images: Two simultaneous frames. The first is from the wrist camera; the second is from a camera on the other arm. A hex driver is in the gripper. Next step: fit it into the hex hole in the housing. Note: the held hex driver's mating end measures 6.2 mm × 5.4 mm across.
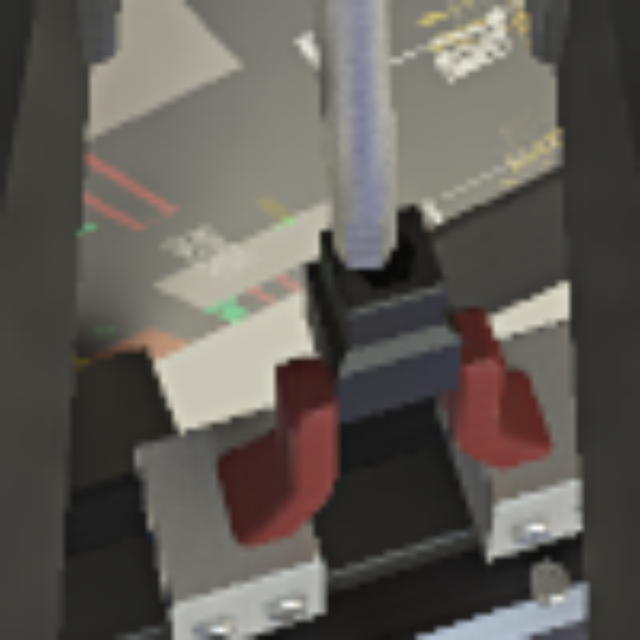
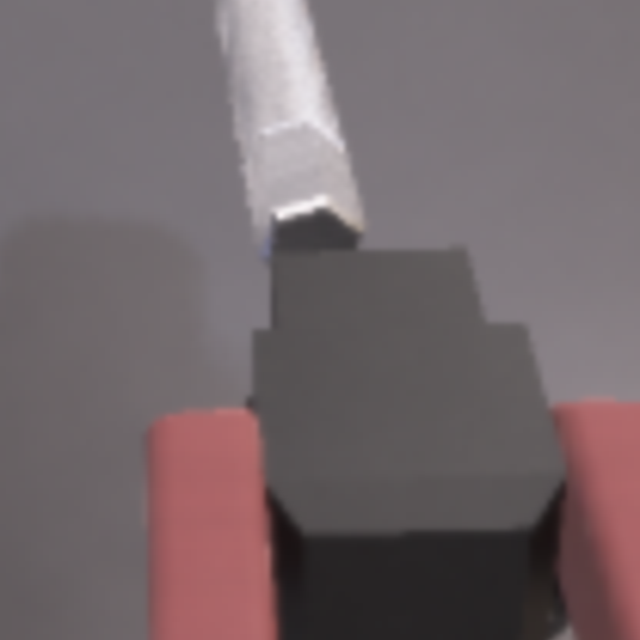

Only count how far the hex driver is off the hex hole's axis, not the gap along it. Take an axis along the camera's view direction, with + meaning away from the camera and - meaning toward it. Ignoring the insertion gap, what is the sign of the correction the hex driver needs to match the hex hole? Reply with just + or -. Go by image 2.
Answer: +

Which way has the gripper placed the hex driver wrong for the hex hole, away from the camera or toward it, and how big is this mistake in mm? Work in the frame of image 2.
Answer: Toward the camera, 1.3 mm.

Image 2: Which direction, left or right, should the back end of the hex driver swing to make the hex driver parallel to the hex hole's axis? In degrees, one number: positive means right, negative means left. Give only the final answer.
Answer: 2.3

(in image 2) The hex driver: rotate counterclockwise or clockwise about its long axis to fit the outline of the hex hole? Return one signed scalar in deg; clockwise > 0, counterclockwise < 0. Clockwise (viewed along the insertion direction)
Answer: -16.4

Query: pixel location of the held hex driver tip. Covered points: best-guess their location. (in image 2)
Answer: (313, 246)

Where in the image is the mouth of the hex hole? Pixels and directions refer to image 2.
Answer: (365, 320)

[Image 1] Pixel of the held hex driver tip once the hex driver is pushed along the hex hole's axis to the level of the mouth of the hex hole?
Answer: (363, 273)

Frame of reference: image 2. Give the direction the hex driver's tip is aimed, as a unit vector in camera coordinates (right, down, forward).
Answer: [0.08, 0.55, -0.83]

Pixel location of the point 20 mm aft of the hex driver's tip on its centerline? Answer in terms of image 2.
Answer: (280, 97)

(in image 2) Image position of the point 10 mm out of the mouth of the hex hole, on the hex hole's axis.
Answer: (350, 227)

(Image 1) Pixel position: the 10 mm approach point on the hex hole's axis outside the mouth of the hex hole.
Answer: (386, 210)

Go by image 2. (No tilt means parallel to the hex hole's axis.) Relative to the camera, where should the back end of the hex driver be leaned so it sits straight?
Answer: Toward the camera

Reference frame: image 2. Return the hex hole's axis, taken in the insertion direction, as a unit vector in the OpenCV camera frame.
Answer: [0.04, 0.58, -0.81]

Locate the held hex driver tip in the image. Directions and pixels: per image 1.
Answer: (364, 244)

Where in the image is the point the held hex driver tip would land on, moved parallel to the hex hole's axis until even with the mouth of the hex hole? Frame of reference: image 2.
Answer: (321, 306)

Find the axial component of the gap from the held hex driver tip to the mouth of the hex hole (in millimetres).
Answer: 6.3

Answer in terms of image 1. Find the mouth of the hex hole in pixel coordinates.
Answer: (383, 257)

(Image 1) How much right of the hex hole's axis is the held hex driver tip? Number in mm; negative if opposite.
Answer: -1.9

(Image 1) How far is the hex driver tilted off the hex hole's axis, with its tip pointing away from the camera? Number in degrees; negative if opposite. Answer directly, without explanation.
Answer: -1.2

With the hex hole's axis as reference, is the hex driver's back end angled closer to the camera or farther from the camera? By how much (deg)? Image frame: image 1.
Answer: 1.2 degrees farther
